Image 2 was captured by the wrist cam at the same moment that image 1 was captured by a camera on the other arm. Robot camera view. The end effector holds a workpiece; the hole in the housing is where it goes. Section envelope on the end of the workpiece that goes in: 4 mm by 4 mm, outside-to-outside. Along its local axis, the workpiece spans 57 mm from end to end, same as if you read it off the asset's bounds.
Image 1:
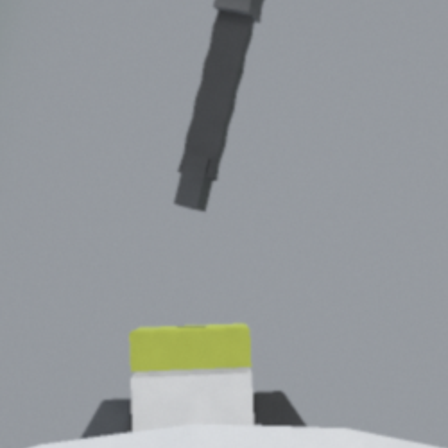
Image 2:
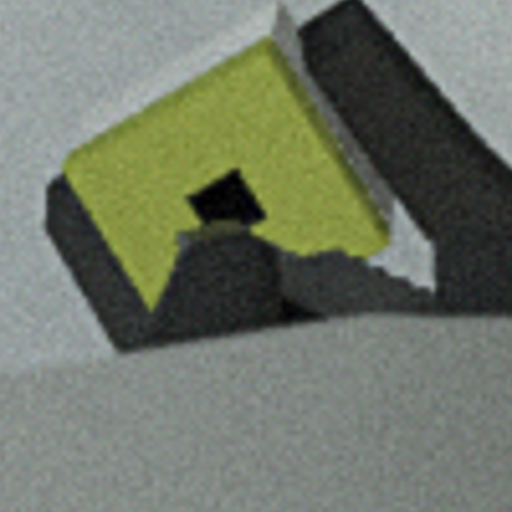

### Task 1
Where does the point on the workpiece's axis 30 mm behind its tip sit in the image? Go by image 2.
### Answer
[294, 301]
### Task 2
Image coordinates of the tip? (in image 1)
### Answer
[189, 207]
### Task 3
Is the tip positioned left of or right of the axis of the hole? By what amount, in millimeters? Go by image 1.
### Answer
Right, 0.4 mm
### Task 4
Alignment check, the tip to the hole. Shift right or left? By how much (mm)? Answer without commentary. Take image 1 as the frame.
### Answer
Left, 0.4 mm
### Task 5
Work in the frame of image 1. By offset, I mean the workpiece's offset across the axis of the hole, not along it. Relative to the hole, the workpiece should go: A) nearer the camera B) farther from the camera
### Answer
A
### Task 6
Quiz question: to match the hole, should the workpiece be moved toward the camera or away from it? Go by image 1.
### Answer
Toward it
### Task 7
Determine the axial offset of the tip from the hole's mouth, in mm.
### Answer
19.1 mm
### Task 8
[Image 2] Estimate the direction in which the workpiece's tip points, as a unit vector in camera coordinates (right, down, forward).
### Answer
[-0.33, -0.01, 0.94]
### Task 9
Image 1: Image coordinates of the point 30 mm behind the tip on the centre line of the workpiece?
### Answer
[233, 26]
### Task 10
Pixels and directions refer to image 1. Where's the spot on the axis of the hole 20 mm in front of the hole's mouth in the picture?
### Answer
[186, 202]
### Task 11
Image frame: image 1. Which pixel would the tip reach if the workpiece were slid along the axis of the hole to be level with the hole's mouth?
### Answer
[193, 326]
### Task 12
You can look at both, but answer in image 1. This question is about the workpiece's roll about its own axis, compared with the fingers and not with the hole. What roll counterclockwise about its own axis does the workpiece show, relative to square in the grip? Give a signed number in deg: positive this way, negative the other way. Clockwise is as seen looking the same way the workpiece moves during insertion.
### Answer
7.4
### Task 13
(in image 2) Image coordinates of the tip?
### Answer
[208, 253]
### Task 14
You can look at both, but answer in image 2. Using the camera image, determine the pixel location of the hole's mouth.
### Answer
[226, 207]
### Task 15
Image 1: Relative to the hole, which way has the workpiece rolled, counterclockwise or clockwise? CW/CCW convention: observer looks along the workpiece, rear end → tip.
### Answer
Clockwise
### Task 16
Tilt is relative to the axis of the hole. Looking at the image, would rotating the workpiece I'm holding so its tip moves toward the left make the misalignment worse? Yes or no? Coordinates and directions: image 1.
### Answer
Yes
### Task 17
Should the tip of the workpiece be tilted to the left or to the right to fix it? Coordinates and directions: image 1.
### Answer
The tip should be tilted to the right.
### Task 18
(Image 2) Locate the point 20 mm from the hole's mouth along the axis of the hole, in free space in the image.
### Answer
[209, 270]
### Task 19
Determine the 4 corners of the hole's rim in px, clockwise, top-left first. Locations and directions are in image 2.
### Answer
[187, 198], [236, 169], [266, 216], [217, 245]
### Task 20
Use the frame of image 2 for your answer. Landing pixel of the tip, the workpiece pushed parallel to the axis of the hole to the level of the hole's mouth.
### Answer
[224, 194]
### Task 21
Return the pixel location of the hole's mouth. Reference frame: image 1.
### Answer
[191, 327]
